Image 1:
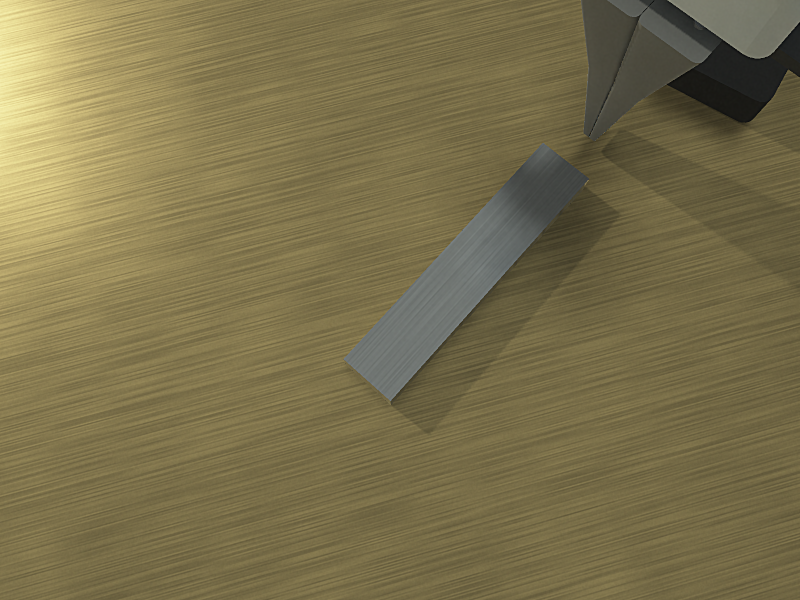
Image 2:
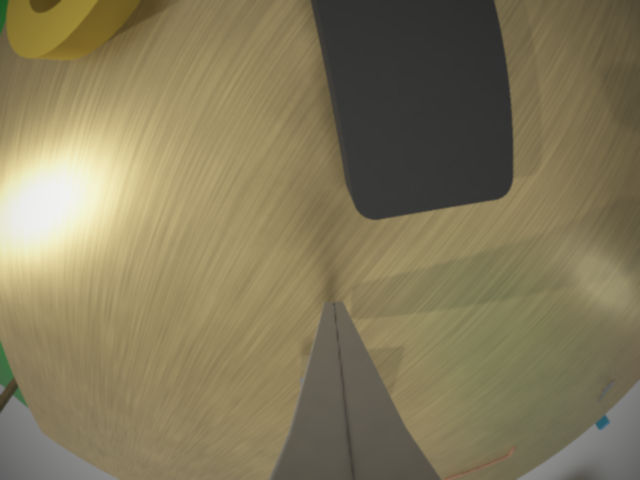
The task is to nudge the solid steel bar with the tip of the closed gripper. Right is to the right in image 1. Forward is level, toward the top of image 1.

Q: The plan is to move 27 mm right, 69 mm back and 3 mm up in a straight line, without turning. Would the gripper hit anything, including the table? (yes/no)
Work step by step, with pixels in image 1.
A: Path of the gripper's tip: [599, 126] to [675, 266]
Height above the table: 7 mm to 10 mm
Nothing is in the way.
Answer: no
